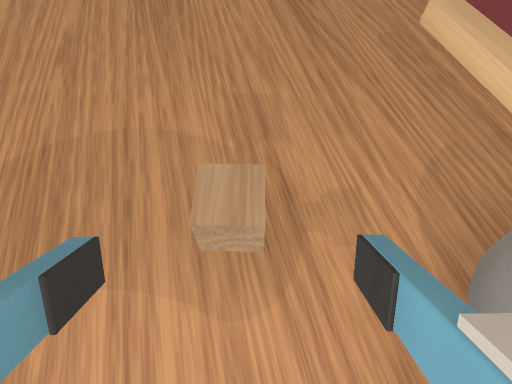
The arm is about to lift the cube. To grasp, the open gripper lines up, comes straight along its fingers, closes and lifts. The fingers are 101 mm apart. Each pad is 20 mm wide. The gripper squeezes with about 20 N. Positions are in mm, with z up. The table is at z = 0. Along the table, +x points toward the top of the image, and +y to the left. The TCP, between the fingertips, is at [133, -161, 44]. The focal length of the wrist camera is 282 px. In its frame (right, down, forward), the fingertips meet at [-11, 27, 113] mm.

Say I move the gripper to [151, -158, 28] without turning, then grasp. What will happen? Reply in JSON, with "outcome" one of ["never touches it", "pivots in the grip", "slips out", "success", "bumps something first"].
{"outcome": "success"}

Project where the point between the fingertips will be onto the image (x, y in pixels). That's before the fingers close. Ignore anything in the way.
[228, 231]

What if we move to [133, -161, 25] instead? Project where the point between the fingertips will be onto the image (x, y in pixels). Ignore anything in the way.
[232, 271]

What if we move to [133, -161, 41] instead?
[229, 260]

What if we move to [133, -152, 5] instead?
[219, 282]
